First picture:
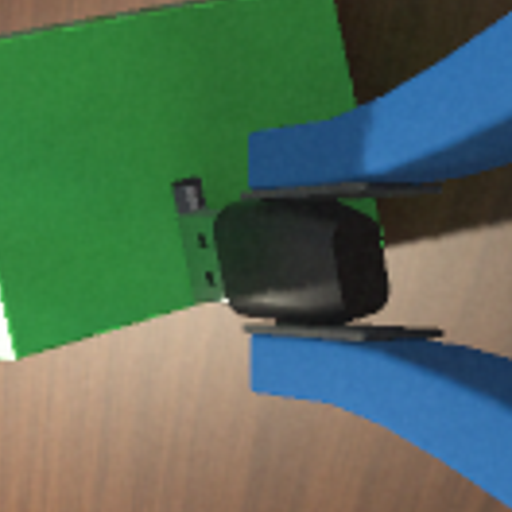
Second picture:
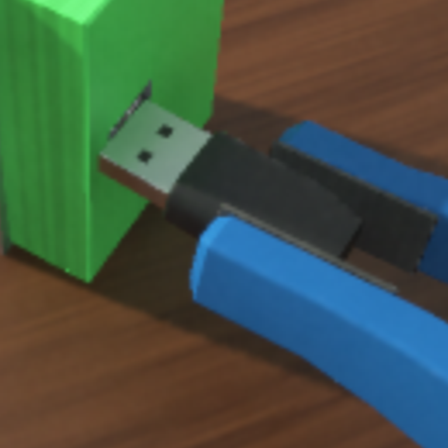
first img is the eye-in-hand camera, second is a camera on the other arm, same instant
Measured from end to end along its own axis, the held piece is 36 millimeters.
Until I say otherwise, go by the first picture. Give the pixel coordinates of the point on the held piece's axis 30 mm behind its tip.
(329, 263)

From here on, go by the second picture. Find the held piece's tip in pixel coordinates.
(121, 134)

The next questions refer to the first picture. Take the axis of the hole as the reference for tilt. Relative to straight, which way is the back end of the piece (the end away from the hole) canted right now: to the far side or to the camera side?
Far side

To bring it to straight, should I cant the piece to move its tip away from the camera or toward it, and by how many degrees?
Tip away from the camera, 2°

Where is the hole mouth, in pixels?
(194, 221)

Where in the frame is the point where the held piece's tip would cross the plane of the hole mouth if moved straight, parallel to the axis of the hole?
(193, 254)

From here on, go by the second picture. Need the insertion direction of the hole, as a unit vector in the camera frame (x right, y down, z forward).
[-0.85, -0.41, 0.34]

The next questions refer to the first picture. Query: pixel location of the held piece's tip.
(197, 254)

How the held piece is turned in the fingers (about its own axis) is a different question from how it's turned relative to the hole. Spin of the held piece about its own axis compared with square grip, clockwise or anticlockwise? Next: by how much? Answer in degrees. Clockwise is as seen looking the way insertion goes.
anticlockwise, 14 degrees

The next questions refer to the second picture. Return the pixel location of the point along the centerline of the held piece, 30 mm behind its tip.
(302, 236)

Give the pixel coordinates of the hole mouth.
(129, 116)

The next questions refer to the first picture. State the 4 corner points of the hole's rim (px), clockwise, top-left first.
(170, 182), (199, 175), (218, 260), (189, 268)

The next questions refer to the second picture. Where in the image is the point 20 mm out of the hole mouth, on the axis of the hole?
(250, 175)

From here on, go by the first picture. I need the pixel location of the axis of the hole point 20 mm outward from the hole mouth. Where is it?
(273, 217)

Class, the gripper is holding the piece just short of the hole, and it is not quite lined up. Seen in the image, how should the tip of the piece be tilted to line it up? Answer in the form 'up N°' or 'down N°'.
down 3°

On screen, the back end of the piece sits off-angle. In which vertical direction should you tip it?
Up

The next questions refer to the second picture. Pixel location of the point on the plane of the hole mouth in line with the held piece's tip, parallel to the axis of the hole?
(114, 130)

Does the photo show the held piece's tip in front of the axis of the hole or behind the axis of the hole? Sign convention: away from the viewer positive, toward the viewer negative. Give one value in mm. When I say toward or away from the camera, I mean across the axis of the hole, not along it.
-3.4

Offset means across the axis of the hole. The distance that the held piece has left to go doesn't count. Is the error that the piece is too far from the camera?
No
